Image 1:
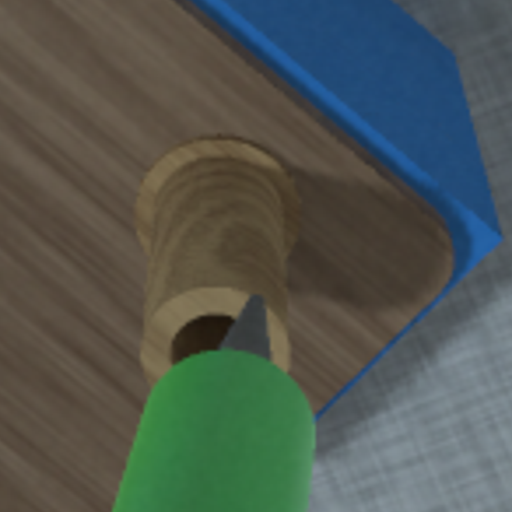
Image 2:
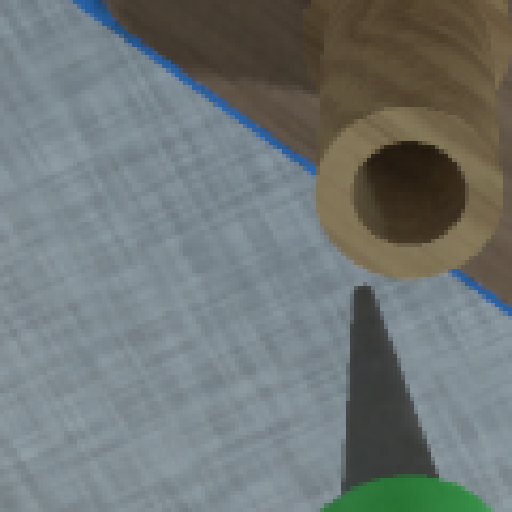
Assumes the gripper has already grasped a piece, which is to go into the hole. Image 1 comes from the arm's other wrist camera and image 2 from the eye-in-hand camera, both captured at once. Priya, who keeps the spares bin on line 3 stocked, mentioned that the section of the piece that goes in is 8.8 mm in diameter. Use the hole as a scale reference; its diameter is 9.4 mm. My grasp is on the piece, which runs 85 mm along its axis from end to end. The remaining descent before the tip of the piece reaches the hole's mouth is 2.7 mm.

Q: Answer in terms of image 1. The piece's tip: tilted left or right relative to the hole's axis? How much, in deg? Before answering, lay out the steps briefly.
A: Tip at (256, 302)
30 mm back along its center line: (231, 419)
If it were straight, that would be at (259, 461)
The difference has a component of 28.5 px left
At about 11.38 px/mm, that's 28.5 / 11.38 = 2.5 mm
Its rear end leans asin(2.5 / 30) = 5° that way, so its tip points right
Final answer: 5° right
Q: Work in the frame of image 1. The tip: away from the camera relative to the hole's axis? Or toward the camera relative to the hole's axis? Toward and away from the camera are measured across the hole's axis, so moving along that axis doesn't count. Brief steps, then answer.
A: Image 1: tip at (256, 302), hole at (215, 354)
Image 2: tip at (363, 293), hole at (409, 193)
Let g be the gap along the axis, d the offset away from image 1's camera, and s the offset to the right in image 1
s ≈ 4.2 mm
In image 1 it looks -5.3 mm out along the axis: 0.48 g + 0.88 d - 0.02 s = -5.3
In image 2 it looks 8.0 mm out along the axis: 0.43 g - 0.9 d + 0.04 s = 8.0
Solving: g = 2.7 mm, d = -7.4 mm
Final answer: toward
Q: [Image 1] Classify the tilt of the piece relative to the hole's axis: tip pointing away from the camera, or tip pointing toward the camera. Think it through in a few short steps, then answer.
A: If it were straight, the piece would be seen about 27° from end-on
It's seen about 20° from end-on
Its rear end leans 27 - 20 = 7° toward the camera, so its tip points away from the camera
Final answer: away
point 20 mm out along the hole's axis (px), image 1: (213, 458)
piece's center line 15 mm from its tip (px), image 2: (379, 406)
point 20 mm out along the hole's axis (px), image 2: (410, 309)
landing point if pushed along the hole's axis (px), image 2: (363, 278)
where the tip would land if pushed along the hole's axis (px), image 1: (256, 289)
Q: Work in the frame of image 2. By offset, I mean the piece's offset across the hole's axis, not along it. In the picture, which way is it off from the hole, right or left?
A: left
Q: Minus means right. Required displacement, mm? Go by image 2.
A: -3.7 mm
